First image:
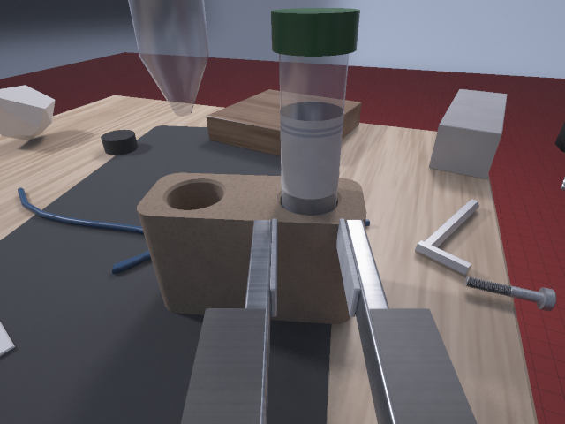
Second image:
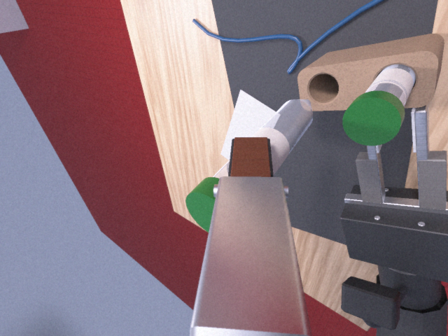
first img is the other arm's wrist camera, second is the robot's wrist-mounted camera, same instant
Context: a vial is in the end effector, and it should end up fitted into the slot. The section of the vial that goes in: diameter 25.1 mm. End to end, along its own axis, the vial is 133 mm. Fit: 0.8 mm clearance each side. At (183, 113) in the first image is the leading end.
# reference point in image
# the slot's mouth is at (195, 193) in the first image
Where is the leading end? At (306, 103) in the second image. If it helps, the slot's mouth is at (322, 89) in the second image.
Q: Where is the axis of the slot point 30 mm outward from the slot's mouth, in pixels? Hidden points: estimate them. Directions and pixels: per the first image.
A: (184, 131)
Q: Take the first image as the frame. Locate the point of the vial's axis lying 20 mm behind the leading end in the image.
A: (176, 62)
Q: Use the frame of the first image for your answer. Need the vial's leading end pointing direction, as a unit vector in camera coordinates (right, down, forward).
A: [-0.03, 0.80, 0.59]
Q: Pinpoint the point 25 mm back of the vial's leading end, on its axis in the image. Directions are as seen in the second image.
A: (295, 116)
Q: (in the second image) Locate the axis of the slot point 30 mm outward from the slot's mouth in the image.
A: (309, 101)
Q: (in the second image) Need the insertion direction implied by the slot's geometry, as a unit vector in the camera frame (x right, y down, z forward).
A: [0.60, -0.52, 0.61]
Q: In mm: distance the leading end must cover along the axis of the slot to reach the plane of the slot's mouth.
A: 37.4 mm
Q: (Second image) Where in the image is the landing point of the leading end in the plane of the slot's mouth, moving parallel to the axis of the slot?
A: (323, 87)
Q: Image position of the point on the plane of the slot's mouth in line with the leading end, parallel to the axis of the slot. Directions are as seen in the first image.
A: (197, 191)
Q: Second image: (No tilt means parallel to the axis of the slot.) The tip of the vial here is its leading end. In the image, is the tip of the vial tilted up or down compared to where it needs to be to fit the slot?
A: up
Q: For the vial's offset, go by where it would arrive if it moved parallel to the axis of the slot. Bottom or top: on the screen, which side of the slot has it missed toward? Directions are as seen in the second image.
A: top
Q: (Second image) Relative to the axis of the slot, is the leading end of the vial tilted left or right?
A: Left
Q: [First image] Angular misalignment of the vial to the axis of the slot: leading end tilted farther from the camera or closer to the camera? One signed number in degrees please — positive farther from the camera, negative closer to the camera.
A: 4
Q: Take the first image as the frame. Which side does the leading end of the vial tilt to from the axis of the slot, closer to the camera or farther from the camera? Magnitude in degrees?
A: 4 degrees farther
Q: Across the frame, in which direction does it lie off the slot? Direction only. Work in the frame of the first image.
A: right
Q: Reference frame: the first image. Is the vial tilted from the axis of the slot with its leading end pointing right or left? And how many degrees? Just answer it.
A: 1 degree left
